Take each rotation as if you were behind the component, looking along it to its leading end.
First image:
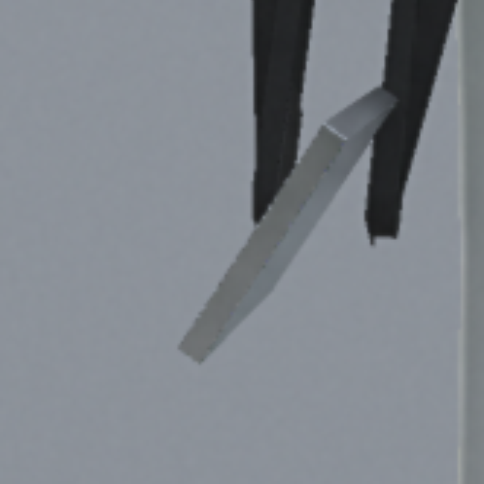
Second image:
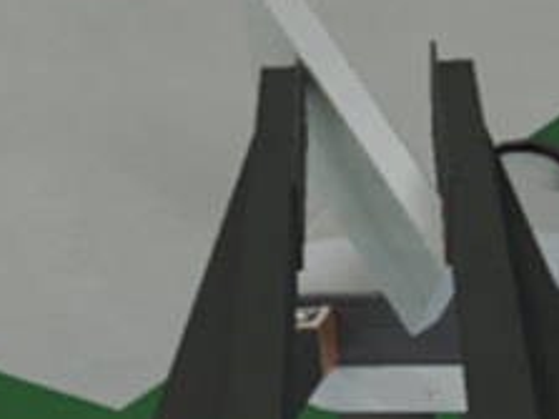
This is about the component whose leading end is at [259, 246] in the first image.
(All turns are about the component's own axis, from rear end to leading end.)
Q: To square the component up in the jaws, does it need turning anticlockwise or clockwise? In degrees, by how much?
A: clockwise, 31 deg
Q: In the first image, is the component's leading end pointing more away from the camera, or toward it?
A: toward
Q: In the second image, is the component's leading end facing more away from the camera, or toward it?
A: away
